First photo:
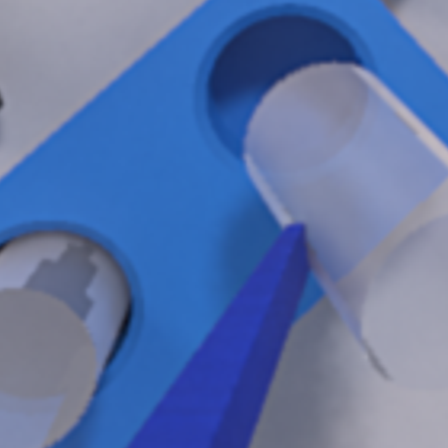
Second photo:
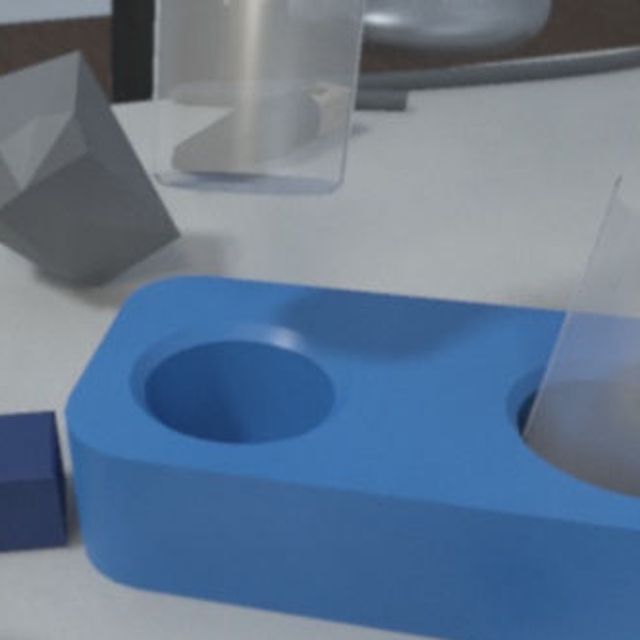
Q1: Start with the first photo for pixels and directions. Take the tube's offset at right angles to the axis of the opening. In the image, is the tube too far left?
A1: No
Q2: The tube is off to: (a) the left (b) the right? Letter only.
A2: b
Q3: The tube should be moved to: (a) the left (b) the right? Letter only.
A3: a
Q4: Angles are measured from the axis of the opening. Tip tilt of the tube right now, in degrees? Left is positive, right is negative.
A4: +16.7°
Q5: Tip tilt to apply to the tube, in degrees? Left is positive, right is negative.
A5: -16.7°
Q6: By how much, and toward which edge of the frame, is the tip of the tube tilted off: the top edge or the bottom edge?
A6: 15.5° toward the top edge
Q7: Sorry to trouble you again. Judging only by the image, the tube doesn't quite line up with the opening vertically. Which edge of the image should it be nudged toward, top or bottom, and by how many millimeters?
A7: Top, 3.6 mm
